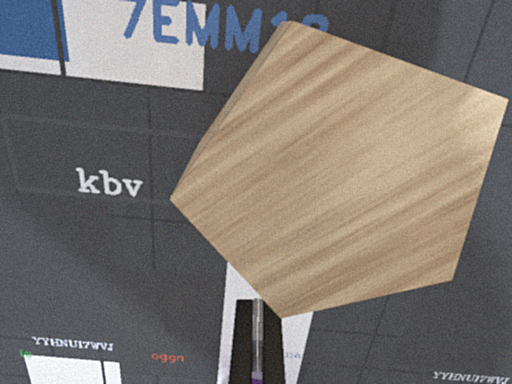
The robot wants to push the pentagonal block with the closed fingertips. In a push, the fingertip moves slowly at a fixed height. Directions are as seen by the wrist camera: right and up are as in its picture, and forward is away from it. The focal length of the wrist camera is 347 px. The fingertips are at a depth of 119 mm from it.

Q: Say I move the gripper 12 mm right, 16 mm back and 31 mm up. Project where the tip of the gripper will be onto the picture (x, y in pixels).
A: [297, 227]

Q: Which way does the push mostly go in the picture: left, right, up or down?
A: up

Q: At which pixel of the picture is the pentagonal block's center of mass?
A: [323, 166]

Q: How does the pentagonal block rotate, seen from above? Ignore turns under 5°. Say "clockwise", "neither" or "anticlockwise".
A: neither
